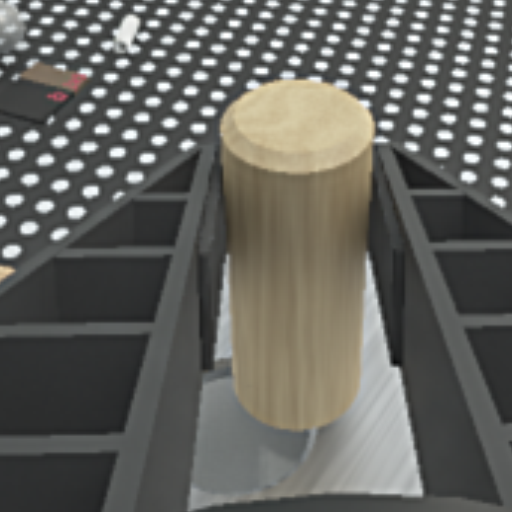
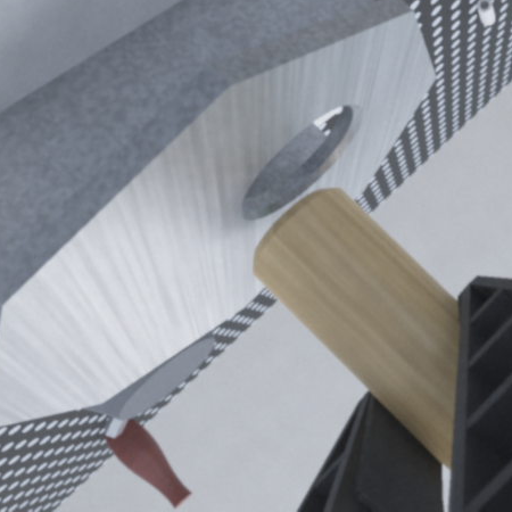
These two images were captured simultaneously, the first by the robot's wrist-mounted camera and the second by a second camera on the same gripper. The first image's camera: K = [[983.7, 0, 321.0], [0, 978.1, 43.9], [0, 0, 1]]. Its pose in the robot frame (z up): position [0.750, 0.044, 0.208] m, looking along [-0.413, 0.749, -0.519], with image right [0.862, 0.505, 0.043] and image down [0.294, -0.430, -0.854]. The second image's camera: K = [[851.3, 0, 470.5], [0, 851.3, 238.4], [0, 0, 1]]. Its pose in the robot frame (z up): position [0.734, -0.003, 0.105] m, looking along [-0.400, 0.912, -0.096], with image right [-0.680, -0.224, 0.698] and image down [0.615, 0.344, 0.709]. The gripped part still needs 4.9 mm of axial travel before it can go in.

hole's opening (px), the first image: (235, 421)
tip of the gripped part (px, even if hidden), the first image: (297, 383)
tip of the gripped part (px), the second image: (291, 224)
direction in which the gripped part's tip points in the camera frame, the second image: [-0.72, -0.69, 0.10]
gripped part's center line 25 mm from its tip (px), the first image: (297, 281)
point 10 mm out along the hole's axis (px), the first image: (235, 383)

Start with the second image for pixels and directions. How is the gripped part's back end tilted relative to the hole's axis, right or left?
right
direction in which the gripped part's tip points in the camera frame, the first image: [-0.01, 0.85, 0.52]
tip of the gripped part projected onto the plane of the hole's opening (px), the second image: (273, 206)
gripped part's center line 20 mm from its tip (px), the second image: (367, 300)

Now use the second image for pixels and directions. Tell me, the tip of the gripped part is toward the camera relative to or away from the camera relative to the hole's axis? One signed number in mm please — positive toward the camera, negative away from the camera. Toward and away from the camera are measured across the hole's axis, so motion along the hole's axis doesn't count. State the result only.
-7

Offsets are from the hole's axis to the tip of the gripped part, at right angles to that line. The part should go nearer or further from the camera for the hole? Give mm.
Nearer, 7 mm.
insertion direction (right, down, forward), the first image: [-0.04, 0.85, 0.52]
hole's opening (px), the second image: (303, 163)
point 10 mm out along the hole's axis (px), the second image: (342, 202)
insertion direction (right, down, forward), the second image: [-0.70, -0.71, 0.10]
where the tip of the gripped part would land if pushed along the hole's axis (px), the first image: (296, 401)

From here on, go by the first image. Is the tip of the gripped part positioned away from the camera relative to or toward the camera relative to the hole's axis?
away

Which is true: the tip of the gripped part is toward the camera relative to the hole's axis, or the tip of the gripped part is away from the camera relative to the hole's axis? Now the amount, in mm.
4 mm away

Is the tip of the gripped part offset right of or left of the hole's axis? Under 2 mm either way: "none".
right

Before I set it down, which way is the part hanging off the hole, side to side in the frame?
Right
